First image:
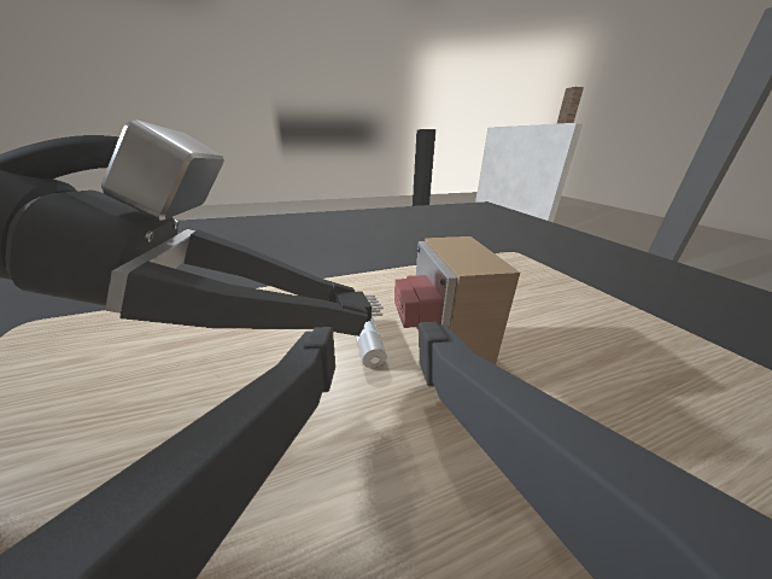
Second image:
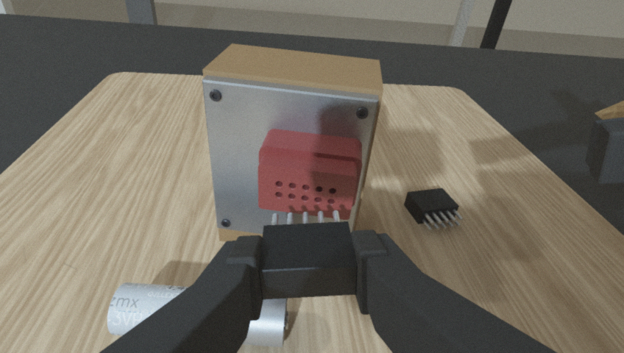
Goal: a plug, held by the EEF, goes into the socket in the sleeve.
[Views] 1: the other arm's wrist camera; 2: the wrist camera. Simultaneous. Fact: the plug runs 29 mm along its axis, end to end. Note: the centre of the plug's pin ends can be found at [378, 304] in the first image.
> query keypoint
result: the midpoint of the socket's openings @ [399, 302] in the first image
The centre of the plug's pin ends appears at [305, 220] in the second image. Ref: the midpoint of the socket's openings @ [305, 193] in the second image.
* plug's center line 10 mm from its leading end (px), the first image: [364, 305]
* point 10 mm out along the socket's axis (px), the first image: [385, 303]
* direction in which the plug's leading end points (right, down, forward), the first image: [0.95, -0.04, 0.30]
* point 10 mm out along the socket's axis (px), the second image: [301, 210]
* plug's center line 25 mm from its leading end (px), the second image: [308, 273]
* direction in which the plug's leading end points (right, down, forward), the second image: [-0.04, -0.50, 0.87]
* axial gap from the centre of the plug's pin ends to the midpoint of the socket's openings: 16 mm
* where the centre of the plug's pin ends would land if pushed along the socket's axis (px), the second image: [311, 192]
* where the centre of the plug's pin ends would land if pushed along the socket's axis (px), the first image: [399, 303]

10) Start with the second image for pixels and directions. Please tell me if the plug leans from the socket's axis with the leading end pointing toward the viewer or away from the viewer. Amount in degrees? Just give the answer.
away, 6 degrees

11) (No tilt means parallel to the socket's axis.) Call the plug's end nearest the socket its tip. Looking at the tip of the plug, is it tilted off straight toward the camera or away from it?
Away

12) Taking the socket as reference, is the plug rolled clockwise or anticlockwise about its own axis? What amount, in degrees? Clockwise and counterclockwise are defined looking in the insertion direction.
anticlockwise, 6 degrees

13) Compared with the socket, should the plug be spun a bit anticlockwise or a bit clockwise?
clockwise

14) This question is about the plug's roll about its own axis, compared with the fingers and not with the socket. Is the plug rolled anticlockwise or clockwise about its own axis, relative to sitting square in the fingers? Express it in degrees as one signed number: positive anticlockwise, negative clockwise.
0

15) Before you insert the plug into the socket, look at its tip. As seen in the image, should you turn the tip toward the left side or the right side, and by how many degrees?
The right side, 8 degrees

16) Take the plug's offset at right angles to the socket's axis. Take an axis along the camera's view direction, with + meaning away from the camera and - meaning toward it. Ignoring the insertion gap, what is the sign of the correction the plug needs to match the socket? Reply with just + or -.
+

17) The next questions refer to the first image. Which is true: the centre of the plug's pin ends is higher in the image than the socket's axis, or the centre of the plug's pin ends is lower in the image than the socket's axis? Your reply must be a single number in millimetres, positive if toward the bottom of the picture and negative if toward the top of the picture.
1
